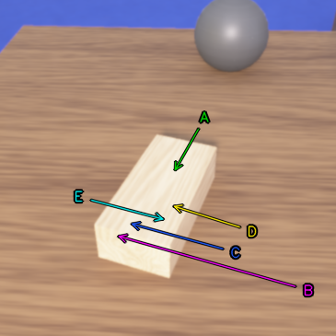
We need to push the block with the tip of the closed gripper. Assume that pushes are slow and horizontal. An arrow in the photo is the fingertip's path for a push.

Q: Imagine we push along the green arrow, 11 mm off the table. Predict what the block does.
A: It slides along with almost no turn.
